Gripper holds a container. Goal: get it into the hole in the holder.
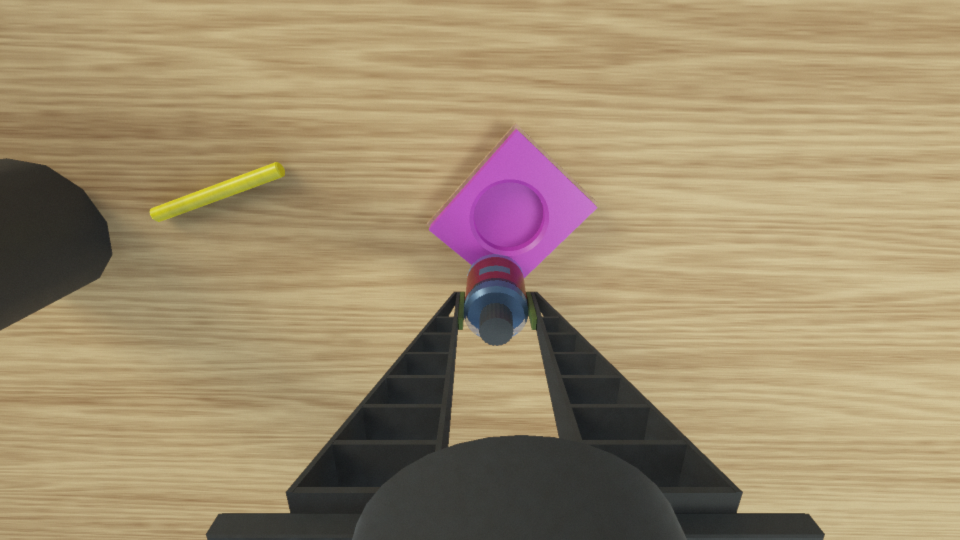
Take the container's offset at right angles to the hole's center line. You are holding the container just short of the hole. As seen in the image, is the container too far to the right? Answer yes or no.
No
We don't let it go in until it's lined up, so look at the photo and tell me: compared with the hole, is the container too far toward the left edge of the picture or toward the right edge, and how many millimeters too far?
Toward the left edge, 10.4 mm
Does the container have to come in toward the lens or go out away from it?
in
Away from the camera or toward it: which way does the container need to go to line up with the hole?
toward
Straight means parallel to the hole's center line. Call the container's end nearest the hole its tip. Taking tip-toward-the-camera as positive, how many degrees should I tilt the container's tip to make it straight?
-4 degrees
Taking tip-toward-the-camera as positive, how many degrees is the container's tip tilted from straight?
4 degrees
